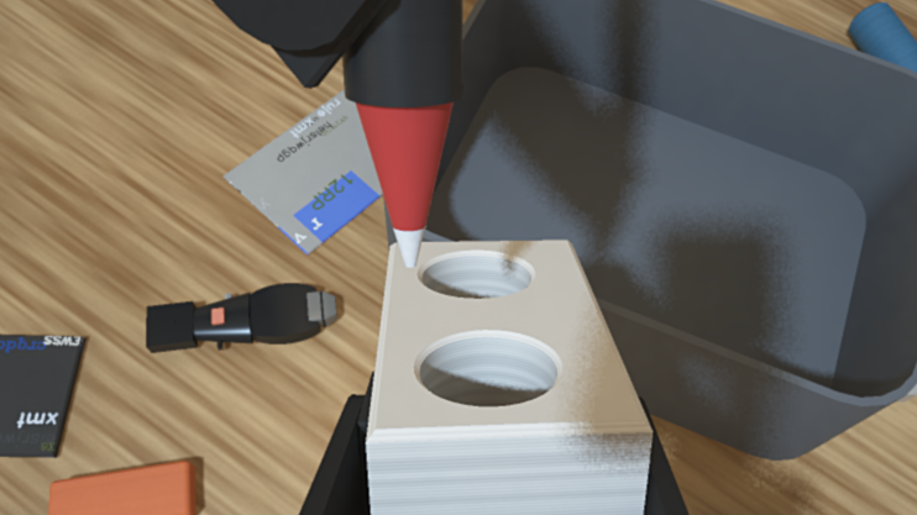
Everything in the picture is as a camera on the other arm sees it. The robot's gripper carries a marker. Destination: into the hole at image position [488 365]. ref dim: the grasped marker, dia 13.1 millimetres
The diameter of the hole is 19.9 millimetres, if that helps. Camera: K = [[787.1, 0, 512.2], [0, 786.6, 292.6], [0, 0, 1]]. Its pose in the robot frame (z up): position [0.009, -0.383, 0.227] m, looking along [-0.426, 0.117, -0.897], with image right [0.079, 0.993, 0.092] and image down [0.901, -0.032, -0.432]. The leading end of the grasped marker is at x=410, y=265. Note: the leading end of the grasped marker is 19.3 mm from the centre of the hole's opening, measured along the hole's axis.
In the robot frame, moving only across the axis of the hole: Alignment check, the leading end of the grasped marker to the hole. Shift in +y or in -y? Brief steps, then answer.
Move right ≈ 10.1 mm, along [0.04, 1.00, 0.03]
Move away from the camera ≈ 8.1 mm, along [-0.78, 0.05, -0.63]
y: 10.1 × 1.0 + 8.1 × 0.05 = 10.5 mm
=> +y
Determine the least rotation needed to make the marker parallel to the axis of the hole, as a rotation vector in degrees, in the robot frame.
[0, 0, 0]
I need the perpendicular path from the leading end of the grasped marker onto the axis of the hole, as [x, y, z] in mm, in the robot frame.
[-5.9, 10.5, -4.8]
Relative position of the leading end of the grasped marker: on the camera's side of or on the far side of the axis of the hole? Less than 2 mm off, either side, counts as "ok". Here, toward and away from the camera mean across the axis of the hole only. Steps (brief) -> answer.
Leading end at x=410, y=265, hole at x=488, y=365
Gap along the axis ≈ 19.3 mm
Pushed straight in, it lands at x=415, y=397
Its miss has a component of 31.0 px towards the camera
Scale that way ≈ 3.83 px/mm
Offset = 31.0 / 3.83 = 8.1 mm
=> Camera's side
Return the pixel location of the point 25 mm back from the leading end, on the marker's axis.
x=402, y=55
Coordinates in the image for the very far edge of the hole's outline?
x=485, y=332
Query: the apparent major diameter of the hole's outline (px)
138 px
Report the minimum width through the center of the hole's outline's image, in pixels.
71 px
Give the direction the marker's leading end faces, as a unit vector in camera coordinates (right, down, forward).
[-0.02, 0.90, 0.43]
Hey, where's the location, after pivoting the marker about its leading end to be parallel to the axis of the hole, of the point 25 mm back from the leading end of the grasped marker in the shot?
x=402, y=55
